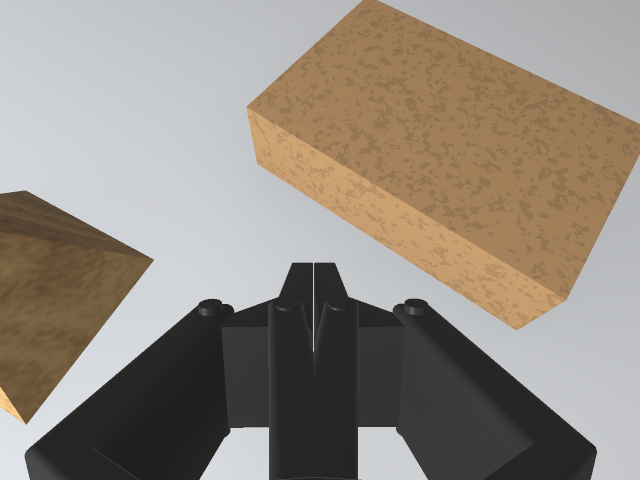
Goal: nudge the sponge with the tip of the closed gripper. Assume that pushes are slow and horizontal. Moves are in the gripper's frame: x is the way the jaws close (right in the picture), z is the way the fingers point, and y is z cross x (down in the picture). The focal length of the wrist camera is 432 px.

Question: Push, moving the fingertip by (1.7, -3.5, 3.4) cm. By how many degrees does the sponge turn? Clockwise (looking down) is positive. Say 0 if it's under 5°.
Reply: 18

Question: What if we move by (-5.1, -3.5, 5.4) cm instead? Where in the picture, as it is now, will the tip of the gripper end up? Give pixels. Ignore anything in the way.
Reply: (175, 154)

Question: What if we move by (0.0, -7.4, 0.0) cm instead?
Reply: (313, 4)

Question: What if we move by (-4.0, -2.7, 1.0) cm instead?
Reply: (171, 196)
